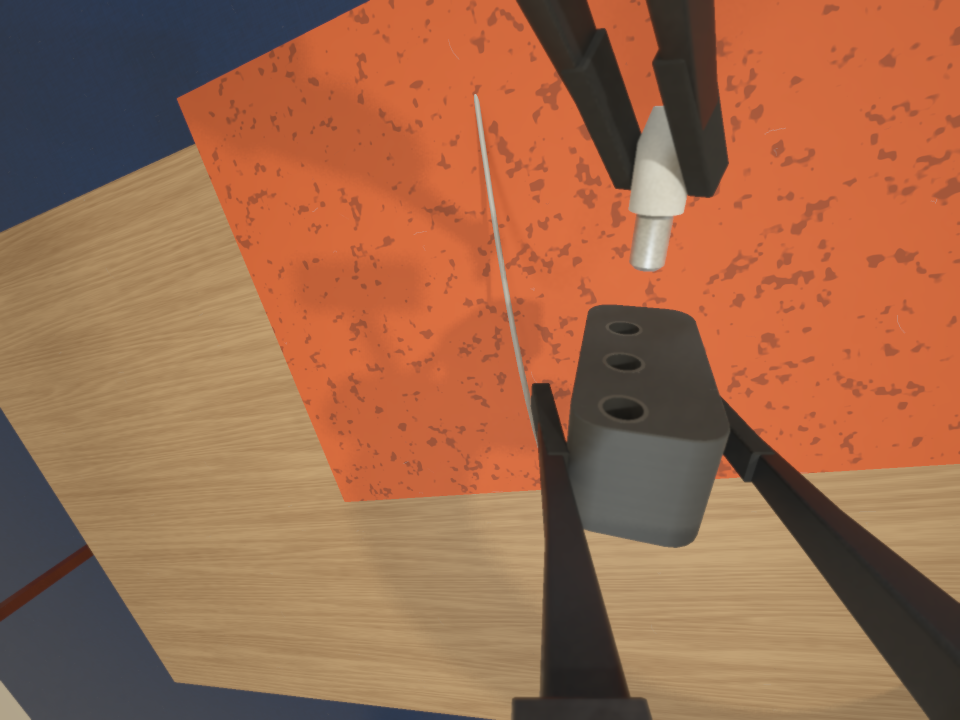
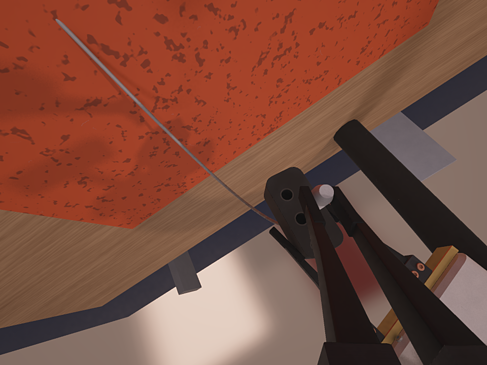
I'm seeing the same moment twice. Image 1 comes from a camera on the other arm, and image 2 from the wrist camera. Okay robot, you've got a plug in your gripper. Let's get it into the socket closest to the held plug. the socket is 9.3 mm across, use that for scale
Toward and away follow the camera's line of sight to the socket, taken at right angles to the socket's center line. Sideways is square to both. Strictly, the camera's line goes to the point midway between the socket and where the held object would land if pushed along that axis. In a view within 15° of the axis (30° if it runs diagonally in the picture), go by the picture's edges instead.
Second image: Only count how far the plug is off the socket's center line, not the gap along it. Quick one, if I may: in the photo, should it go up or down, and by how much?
Down, 4.2 mm
